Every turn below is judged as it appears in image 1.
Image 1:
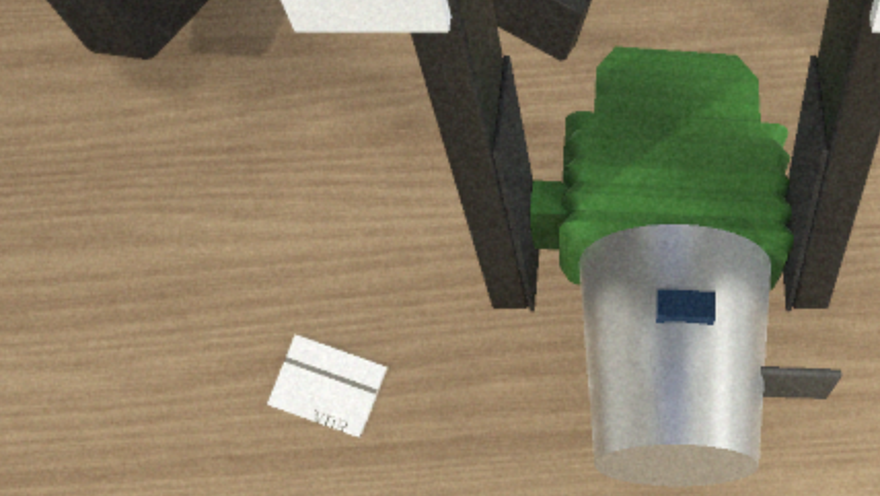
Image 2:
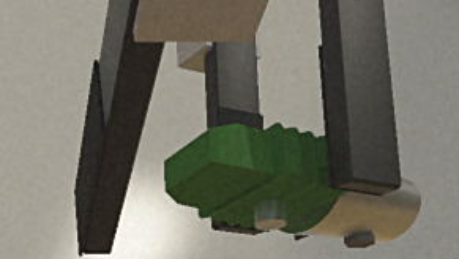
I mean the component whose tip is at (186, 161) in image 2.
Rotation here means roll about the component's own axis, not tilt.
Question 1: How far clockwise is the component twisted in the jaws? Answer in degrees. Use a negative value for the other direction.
6

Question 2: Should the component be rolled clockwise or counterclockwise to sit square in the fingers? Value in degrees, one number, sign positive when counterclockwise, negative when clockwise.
6
